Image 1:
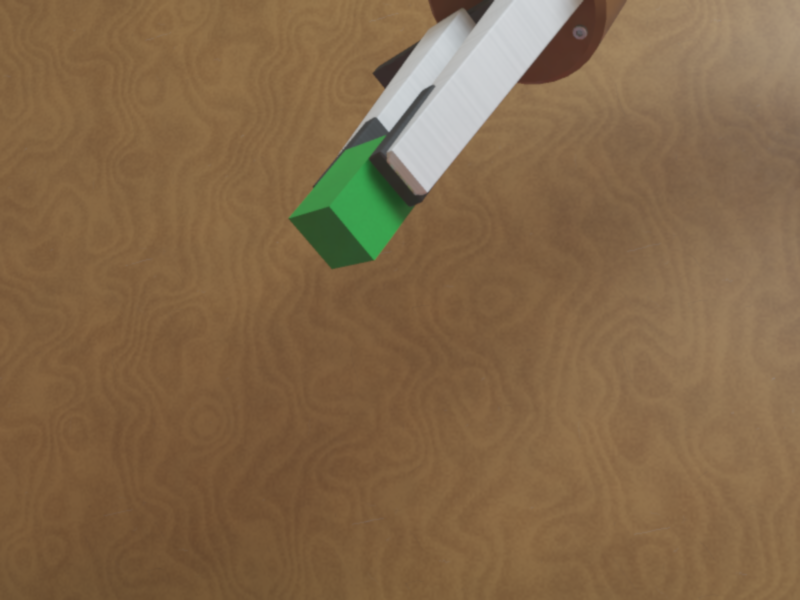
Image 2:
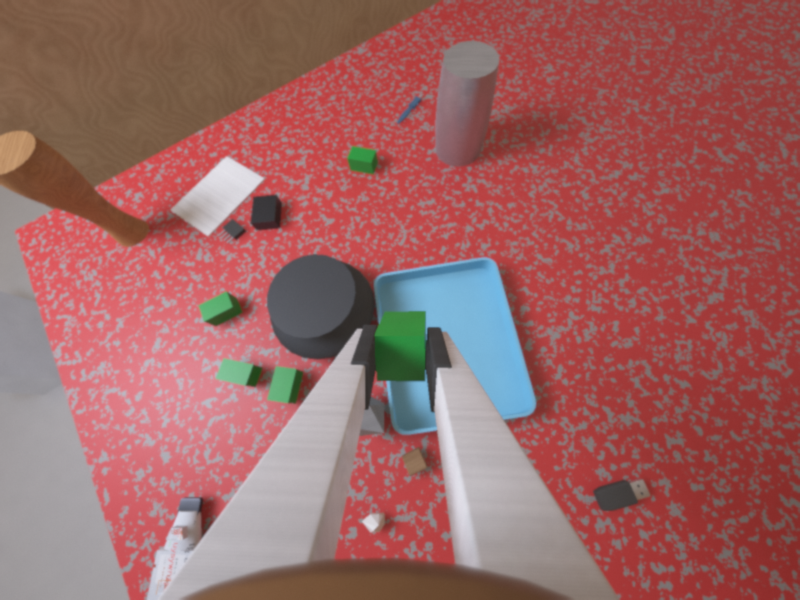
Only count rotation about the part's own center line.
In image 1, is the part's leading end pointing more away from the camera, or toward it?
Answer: toward
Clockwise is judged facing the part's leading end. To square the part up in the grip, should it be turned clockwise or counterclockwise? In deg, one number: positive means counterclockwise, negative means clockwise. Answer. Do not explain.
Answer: +4
